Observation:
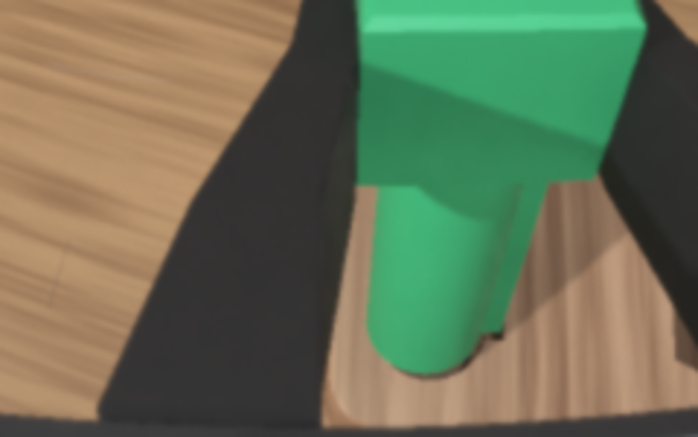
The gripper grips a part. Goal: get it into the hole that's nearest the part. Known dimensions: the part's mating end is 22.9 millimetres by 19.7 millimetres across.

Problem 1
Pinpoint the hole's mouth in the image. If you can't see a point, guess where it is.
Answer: (430, 324)
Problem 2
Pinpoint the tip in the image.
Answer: (423, 323)
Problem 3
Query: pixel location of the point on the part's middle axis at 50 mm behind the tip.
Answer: (453, 161)
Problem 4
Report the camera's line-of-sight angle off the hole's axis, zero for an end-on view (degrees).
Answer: 12 deg
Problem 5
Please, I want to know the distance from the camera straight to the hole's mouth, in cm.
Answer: 18.9 cm
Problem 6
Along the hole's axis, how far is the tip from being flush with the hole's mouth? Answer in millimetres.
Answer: Can't tell exactly when looking along the axis: roughly 0 to 8 mm. A side view would settle it.
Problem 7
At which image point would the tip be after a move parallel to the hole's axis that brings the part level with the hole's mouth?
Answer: (421, 326)
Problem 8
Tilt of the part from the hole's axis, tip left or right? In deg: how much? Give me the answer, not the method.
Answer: right, 1 deg
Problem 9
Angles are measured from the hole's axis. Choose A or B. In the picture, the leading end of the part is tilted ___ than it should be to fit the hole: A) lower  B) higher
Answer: A
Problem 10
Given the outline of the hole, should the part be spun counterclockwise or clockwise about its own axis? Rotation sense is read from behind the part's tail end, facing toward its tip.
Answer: clockwise
